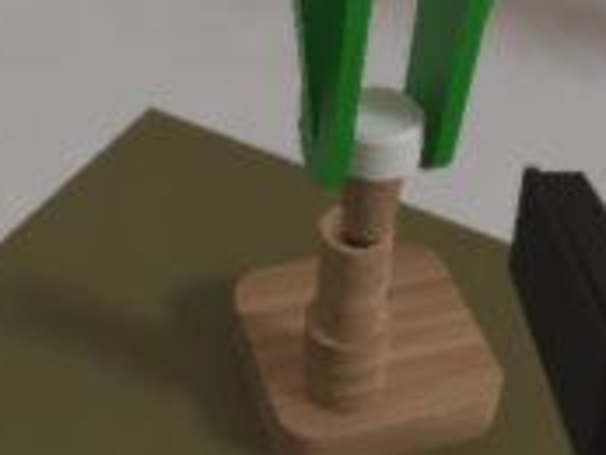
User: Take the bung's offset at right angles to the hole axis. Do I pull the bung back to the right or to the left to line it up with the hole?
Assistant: left
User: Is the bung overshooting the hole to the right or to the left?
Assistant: right
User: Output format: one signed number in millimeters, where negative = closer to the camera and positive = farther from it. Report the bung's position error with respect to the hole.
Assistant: -13.9
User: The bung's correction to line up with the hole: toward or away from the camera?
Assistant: Away
